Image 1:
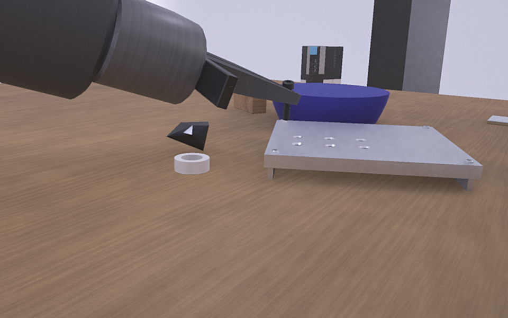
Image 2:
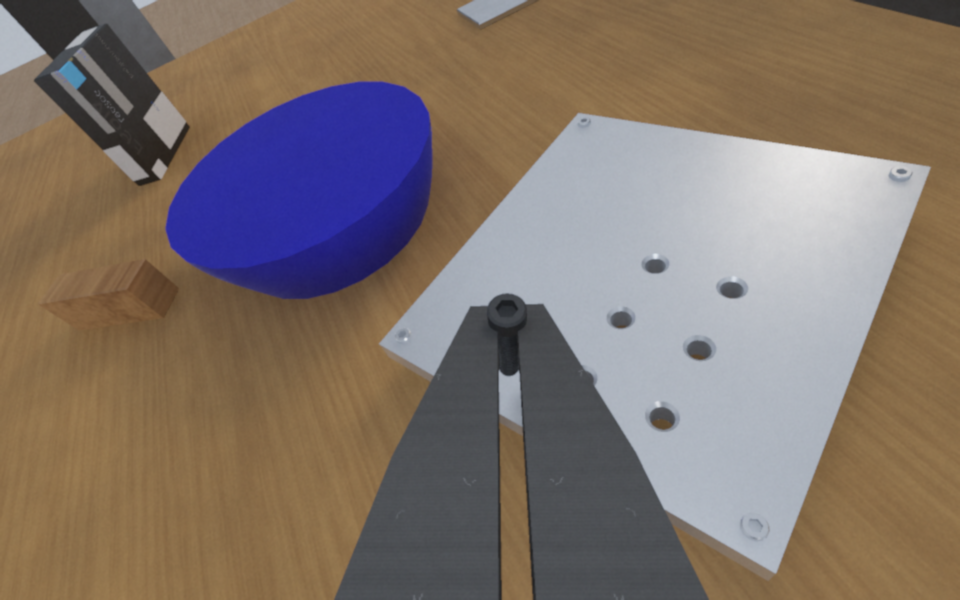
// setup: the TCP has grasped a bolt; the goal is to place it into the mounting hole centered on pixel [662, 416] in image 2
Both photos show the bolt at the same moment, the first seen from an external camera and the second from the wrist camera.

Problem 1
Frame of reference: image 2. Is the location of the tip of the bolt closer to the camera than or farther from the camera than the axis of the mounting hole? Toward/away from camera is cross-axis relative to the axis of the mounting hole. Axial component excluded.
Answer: farther

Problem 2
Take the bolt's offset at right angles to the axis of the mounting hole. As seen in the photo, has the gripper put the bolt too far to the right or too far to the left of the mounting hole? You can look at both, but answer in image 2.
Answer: It has put it too far to the left.

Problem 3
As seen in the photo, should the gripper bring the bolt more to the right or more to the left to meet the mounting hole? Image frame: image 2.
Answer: It should bring it more to the right.

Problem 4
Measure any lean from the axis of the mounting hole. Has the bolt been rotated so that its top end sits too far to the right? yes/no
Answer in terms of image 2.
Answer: yes

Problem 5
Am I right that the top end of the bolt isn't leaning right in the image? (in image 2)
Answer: No

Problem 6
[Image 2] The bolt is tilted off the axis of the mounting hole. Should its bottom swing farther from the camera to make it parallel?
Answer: no

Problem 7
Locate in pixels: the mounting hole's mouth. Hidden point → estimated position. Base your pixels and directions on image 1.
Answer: (297, 144)

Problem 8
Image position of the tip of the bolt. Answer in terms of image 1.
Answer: (285, 119)

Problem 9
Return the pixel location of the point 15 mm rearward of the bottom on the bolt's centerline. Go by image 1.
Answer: (287, 98)

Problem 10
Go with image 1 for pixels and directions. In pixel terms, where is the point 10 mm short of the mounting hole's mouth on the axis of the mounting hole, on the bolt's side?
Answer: (298, 127)

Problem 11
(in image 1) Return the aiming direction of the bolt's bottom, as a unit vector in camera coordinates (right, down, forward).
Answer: [-0.03, 0.88, 0.47]

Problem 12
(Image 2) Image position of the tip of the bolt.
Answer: (508, 367)

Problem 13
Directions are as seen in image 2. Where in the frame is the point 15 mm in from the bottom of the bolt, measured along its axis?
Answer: (507, 337)

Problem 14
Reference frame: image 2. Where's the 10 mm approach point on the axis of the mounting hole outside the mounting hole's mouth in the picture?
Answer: (663, 395)

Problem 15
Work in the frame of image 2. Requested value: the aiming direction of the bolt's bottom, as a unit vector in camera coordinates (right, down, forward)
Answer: [0.07, 0.54, 0.84]

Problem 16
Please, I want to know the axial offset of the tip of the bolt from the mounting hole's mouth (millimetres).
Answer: 8.6

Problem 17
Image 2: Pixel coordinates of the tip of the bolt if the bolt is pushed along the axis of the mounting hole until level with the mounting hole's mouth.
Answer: (516, 384)

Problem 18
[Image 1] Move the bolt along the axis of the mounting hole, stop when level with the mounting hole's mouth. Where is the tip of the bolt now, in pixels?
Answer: (285, 132)

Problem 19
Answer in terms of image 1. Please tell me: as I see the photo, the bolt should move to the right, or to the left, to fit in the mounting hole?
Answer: To the right

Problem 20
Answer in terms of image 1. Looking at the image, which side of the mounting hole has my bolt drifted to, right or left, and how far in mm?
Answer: Left, 8.4 mm

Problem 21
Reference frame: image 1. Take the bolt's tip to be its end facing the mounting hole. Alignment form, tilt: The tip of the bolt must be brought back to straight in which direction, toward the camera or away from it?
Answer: The tip must be brought back 12° toward the camera.

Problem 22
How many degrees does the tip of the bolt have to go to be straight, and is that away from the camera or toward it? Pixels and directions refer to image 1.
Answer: 12°, toward the camera

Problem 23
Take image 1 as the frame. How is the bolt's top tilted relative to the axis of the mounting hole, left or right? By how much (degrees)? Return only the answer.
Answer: 2° right

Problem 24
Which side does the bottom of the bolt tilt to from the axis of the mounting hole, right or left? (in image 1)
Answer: left
